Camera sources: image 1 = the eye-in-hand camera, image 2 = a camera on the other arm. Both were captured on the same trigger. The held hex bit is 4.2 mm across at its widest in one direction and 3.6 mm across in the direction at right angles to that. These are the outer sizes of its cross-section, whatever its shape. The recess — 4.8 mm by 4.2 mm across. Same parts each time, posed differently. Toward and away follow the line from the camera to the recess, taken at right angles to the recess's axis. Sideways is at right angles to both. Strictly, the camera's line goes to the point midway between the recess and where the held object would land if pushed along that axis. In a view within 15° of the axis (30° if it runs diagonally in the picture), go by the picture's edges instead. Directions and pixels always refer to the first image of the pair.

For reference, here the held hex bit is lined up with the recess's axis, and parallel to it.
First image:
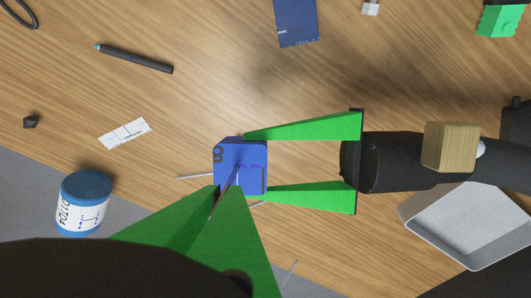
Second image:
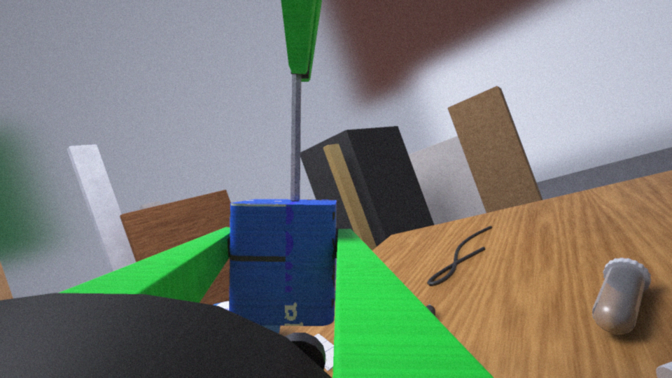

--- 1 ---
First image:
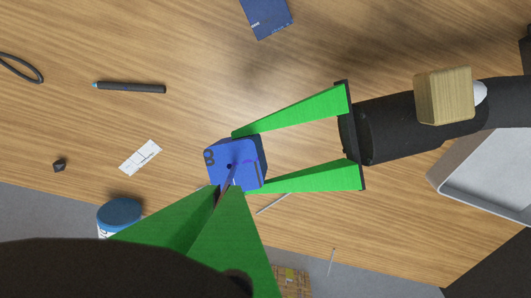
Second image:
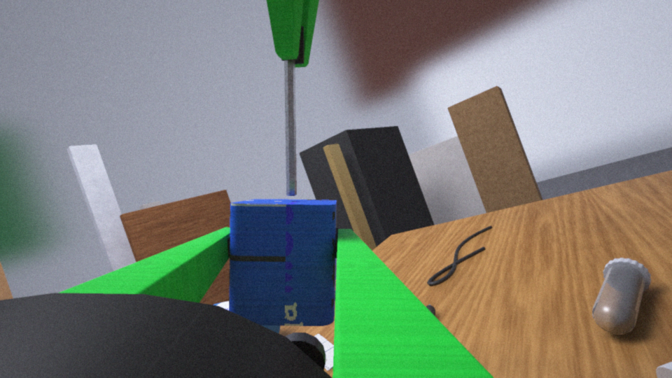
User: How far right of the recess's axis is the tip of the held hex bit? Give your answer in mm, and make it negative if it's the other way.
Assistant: 3.8
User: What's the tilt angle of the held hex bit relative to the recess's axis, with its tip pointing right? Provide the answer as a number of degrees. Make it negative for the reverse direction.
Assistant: -6.3
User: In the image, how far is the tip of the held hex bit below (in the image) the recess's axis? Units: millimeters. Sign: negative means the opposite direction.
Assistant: 0.1
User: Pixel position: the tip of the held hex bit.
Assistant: (233, 167)
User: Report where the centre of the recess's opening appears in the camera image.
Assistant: (229, 166)
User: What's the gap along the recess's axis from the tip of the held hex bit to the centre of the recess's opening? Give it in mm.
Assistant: 2.5 mm
